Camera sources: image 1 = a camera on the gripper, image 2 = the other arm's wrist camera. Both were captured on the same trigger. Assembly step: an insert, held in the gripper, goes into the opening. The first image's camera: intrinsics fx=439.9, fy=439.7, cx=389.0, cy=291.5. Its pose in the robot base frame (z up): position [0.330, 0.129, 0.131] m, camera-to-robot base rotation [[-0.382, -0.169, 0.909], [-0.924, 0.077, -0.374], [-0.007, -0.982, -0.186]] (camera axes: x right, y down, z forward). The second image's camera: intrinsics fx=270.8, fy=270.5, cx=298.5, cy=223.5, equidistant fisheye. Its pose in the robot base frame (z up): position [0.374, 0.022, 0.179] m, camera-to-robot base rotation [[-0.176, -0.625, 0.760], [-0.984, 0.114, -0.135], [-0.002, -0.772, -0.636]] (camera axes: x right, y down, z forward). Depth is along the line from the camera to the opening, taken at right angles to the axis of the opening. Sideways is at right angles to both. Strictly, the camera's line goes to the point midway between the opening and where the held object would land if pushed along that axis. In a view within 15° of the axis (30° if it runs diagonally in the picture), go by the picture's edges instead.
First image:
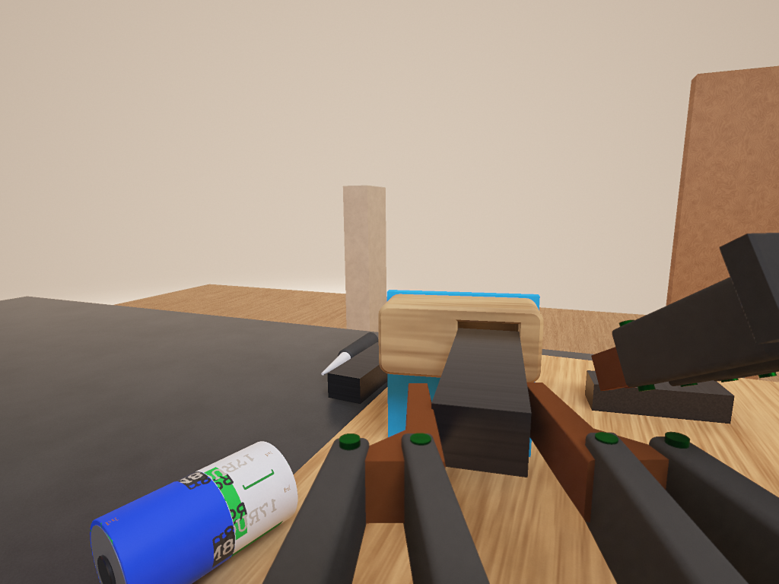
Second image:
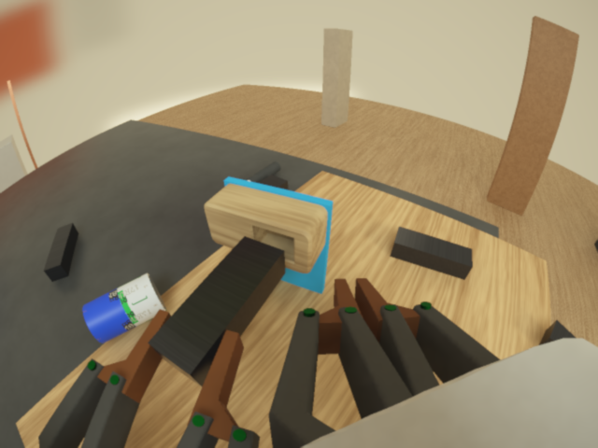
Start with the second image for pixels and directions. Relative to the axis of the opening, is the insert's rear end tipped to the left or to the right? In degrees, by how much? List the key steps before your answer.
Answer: Tip at [265, 254]
50 mm back along its center line: [209, 323]
If it were straight, that would be at [212, 325]
The difference has a component of 3.9 px to the left
At about 2.2 px/mm, that's 3.9 / 2.2 = 1.8 mm
Its rear end leans asin(1.8 / 50) = 2° that way, so its tip points to the right
Answer: left, 2 degrees

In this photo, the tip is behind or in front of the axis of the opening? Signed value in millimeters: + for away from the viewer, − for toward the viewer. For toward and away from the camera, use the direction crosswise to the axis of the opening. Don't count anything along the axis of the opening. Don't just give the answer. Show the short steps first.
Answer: The second image: tip at [265, 254], opening at [272, 244]
The first image: tip at [487, 349], opening at [487, 343]
Let g be the gap along the axis, d the offset away from the second image's camera, and s the offset to the right in the second image
s ≈ 0.1 mm
In the second image it looks 6.8 mm out along the axis: 0.79 g + 0.62 d = 6.8
In the first image it looks 2.5 mm out along the axis: 0.3 g + 0.8 d + 0.52 s = 2.5
Solving: g = 8.8 mm, d = -0.2 mm
Answer: -0.2

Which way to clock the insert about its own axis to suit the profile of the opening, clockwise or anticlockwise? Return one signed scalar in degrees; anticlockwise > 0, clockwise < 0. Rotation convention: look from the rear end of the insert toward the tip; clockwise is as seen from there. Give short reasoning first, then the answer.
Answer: Across its tip, its midline runs from [246, 247] to [285, 262]
Matched to the opening, that would run from [246, 247] to [285, 262]
So it's rolled about 0°
Answer: 0
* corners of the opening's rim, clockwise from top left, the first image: [457, 321], [518, 324], [516, 366], [456, 362]
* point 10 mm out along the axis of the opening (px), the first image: [487, 351]
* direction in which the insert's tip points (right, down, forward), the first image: [0.24, -0.18, 0.95]
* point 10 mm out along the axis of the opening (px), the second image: [263, 256]
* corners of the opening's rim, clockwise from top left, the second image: [251, 226], [292, 238], [293, 262], [254, 249]
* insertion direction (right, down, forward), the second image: [0.41, -0.58, 0.70]
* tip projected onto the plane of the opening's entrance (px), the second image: [272, 244]
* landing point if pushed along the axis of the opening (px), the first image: [487, 343]
